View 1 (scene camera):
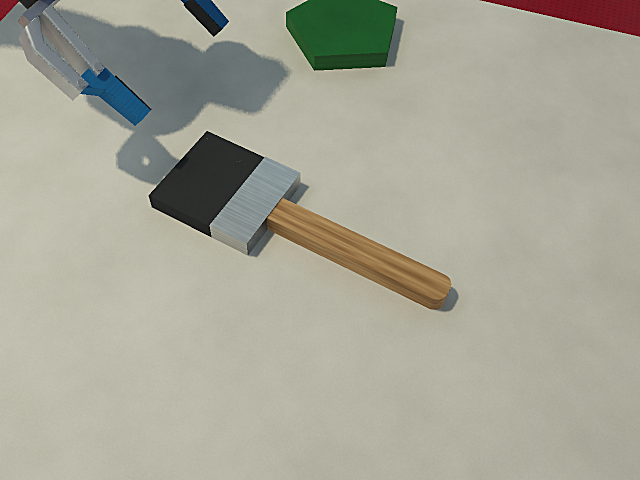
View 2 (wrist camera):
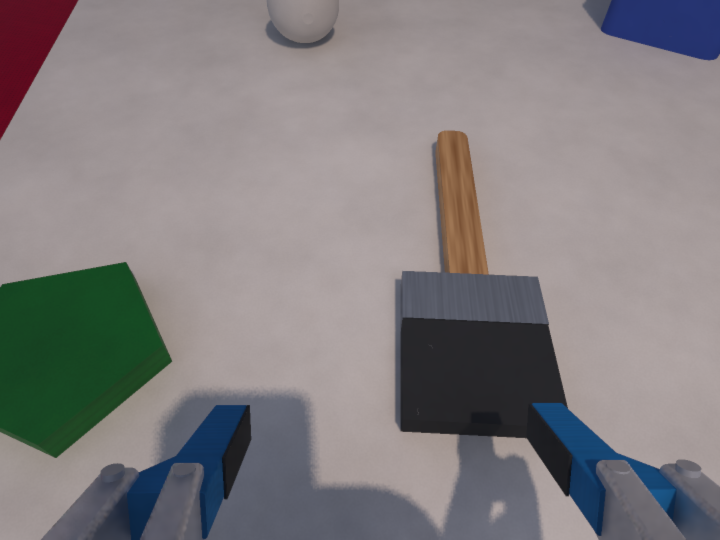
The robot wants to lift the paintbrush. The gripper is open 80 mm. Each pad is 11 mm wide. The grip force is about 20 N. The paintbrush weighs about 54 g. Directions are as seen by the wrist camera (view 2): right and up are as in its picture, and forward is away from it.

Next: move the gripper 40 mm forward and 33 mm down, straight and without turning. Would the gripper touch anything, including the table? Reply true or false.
true
